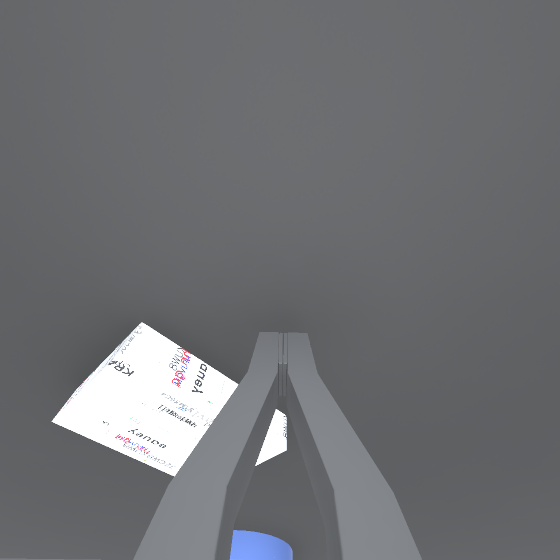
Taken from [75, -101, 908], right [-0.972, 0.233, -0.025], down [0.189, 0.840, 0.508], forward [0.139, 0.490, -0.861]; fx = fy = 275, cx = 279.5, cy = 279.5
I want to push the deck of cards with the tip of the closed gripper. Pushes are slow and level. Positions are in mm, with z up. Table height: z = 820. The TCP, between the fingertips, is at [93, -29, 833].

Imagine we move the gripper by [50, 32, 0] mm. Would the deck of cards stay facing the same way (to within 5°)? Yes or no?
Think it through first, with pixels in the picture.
The push goes from [283, 348] to [192, 415].
In the picture, it goes mostly left.
The center of mass is at [178, 418]. Projected to the push's height, it's at [175, 426].
The push's line passes through the center of mass.
Pushing left, through the center of mass, slides it with almost no turn.
Answer: Yes
